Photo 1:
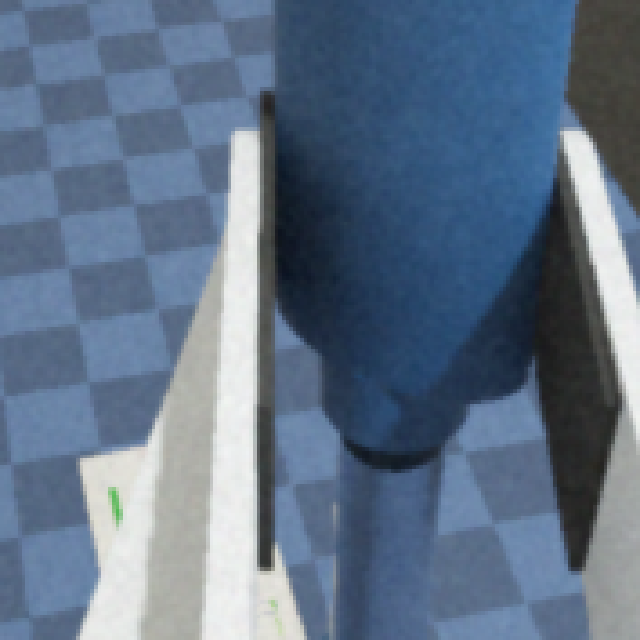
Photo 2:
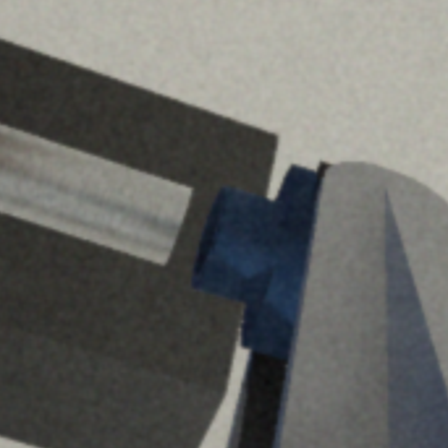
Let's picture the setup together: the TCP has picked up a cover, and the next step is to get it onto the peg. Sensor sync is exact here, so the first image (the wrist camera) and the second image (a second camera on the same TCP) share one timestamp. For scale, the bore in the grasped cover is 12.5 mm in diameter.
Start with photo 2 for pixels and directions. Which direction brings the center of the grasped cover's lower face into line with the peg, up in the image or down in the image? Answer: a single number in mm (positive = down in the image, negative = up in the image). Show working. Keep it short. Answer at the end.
Leading end at (208, 236), peg at (178, 226)
Gap along the axis ≈ 4.9 mm
Pushed straight on, it lands at (178, 226)
Its miss has a component of 0.1 px up in the image
Scale that way ≈ 6.63 px/mm
Offset = 0.1 / 6.63 = 0.0 mm
Answer: 0.0
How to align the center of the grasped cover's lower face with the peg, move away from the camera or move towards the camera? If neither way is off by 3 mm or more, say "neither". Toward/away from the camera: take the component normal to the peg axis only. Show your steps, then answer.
Photo 2: leading end at (208, 236), peg at (178, 226)
Photo 1: leading end at (395, 398), peg at (393, 427)
Let g be the gap along the axis, d the offset away from photo 2's camera, and s the offset downward in photo 2
s ≈ 0.0 mm
In photo 2 it looks 4.9 mm out along the axis: 1.0 g - 0.05 d = 4.9
In photo 1 it looks 3.2 mm out along the axis: 0.64 g + 0.7 d - 0.31 s = 3.2
Solving: g = 4.9 mm, d = 0.1 mm
Answer: neither
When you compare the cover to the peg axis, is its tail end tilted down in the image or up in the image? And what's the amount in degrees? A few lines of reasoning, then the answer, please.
Leading end at (208, 236)
10 mm back along its center line: (268, 253)
If it were straight, that would be at (268, 256)
The difference has a component of 2.8 px up in the image
At about 6.53 px/mm, that's 2.8 / 6.53 = 0.4 mm
Its tail end leans asin(0.4 / 10) = 2° that way, so its leading end points down in the image
Answer: 2° up
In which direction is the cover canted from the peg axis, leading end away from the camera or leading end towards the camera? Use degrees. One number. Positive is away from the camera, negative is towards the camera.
-3
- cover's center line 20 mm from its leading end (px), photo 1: (402, 255)
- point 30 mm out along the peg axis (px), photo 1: (407, 227)
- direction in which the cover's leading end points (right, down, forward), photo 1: [0.01, 0.82, 0.58]
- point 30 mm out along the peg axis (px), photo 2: (358, 286)
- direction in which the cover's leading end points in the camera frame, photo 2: [-0.93, -0.32, -0.19]
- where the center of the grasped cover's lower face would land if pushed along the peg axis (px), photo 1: (393, 427)
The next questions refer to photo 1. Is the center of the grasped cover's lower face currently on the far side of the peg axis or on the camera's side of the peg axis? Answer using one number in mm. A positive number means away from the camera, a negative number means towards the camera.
0.0
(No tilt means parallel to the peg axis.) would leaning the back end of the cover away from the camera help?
no
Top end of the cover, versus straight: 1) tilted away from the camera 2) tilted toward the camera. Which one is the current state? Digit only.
1
